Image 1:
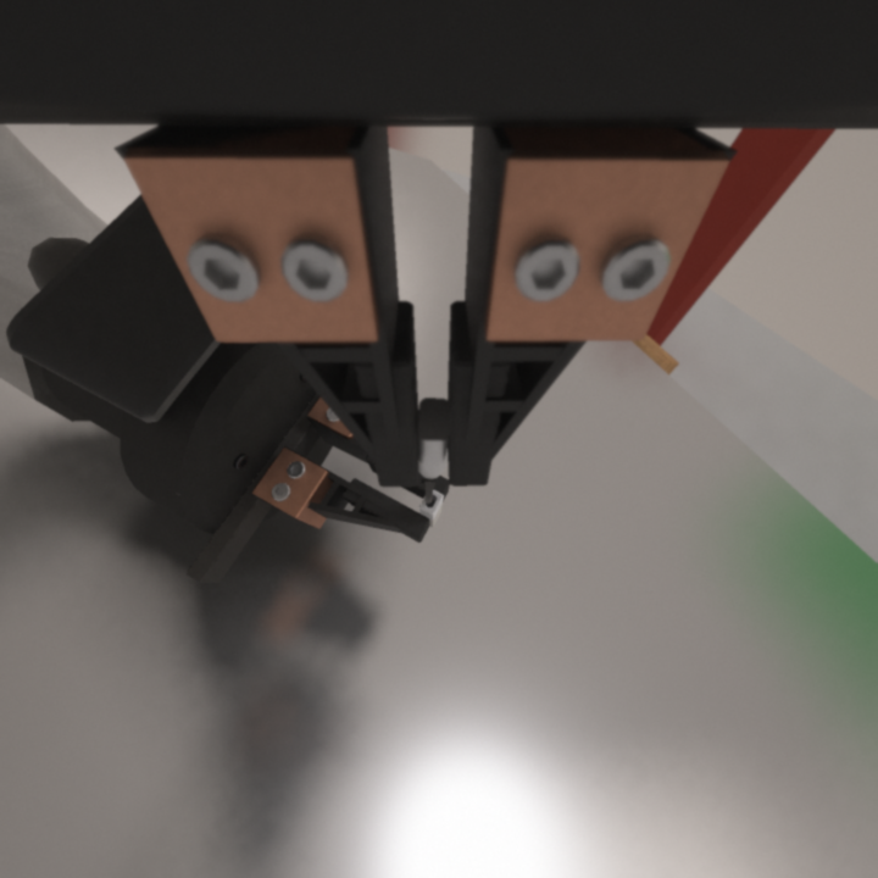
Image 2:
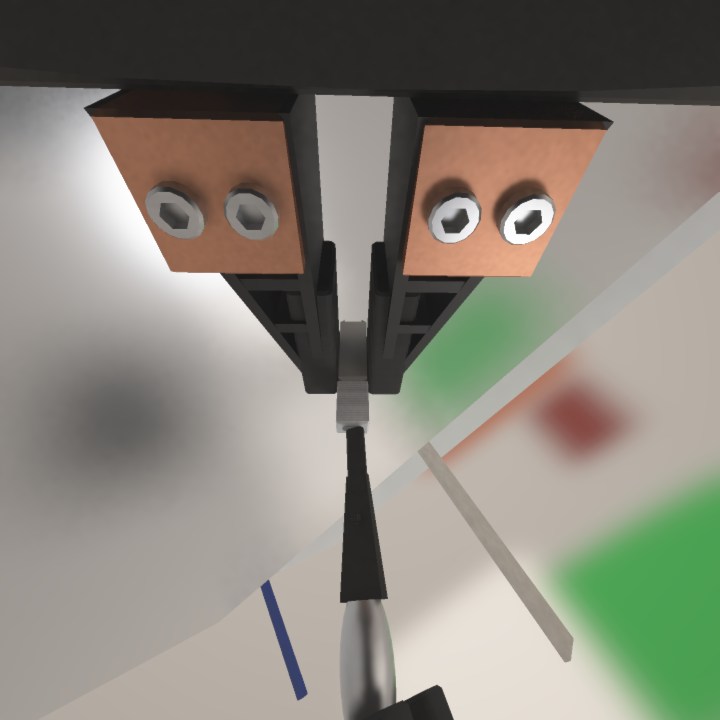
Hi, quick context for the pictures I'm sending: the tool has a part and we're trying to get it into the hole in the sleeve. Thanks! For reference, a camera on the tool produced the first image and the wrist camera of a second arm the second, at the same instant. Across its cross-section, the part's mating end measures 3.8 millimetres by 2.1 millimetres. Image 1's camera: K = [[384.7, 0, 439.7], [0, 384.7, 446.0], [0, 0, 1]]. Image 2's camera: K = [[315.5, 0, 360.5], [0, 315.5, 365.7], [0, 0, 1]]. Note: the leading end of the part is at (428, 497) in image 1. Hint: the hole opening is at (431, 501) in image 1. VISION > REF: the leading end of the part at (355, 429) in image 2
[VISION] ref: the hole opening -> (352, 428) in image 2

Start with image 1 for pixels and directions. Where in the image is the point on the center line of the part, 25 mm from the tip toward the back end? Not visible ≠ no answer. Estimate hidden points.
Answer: (430, 471)
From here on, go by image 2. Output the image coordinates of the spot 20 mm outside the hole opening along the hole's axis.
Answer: (351, 536)
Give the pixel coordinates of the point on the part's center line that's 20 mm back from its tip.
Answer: (360, 541)
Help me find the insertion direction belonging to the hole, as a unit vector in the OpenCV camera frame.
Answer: [-0.01, -0.78, 0.63]
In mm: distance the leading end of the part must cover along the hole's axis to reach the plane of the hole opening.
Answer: 0.9 mm
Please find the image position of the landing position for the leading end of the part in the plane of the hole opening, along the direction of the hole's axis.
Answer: (355, 425)
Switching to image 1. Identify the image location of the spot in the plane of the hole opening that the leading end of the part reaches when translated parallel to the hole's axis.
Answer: (428, 497)
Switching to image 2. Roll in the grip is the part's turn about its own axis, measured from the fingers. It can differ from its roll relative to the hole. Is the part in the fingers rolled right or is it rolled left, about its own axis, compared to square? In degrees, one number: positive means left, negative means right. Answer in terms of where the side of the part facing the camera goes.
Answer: -2
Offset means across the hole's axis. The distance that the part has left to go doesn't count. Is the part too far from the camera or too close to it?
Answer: Too close to the camera, by 1.2 mm.
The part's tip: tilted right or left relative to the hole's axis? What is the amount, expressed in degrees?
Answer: 3 deg left
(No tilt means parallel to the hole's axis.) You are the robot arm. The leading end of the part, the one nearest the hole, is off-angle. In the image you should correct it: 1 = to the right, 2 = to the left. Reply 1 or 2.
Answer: 1
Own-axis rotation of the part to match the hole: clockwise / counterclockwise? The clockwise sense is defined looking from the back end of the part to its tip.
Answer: clockwise
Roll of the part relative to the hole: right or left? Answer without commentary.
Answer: left
